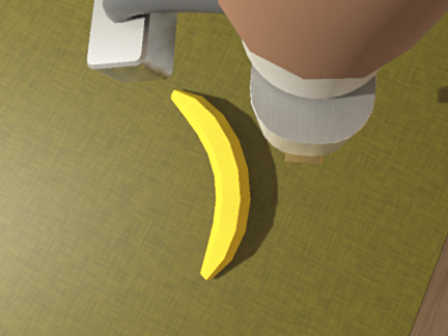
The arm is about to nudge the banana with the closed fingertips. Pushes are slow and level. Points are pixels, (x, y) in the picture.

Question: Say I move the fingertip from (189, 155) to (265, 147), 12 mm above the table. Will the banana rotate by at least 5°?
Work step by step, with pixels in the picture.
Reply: In the picture, it goes mostly right.
The center of mass is at (220, 174).
The push's line passes above the center of mass.
Pushing right, above the center of mass, turns it clockwise.
Answer: Yes.
